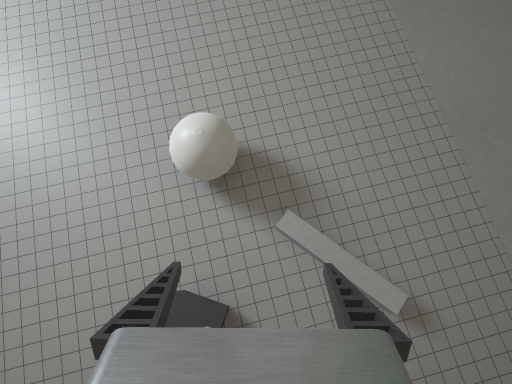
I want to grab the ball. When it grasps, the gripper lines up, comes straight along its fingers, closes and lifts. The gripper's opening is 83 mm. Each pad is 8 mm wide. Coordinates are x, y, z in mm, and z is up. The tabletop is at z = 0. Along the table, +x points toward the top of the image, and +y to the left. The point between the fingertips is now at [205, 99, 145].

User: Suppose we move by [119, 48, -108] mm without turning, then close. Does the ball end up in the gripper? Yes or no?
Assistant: Yes

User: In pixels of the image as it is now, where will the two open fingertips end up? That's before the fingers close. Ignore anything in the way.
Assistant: [163, 151] and [246, 152]

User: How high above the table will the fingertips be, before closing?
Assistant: 36 mm

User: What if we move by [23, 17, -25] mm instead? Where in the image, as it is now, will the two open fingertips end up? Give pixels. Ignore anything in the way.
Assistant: [165, 234] and [288, 235]

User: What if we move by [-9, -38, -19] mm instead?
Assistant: [246, 283] and [377, 284]

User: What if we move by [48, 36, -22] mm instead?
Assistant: [139, 196] and [260, 198]

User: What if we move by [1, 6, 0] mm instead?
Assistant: [171, 264] and [313, 266]
